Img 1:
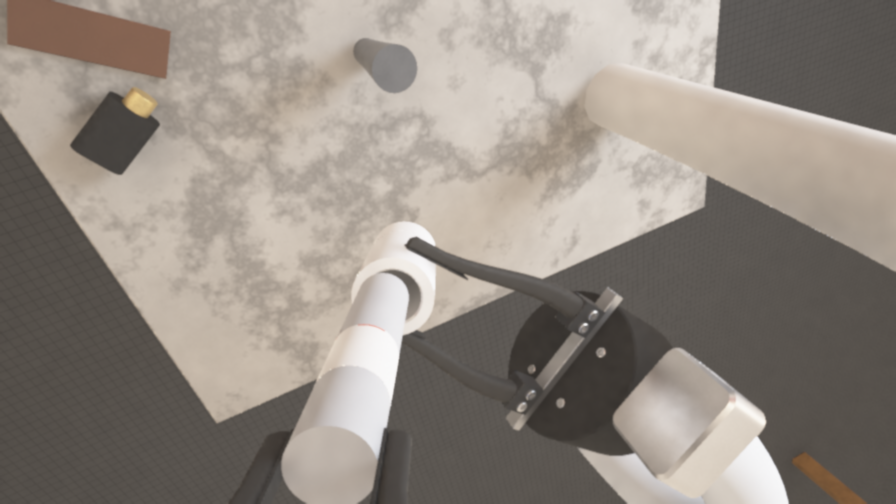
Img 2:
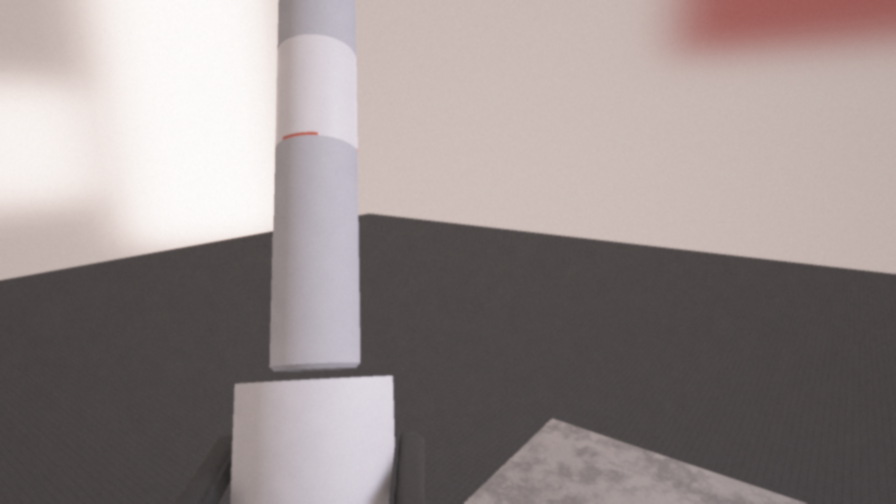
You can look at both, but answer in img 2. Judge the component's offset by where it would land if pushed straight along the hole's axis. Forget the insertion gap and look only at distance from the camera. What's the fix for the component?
Move it toward the camera.
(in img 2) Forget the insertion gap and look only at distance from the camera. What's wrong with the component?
Too far from the camera.
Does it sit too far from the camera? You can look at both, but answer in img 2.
Yes.
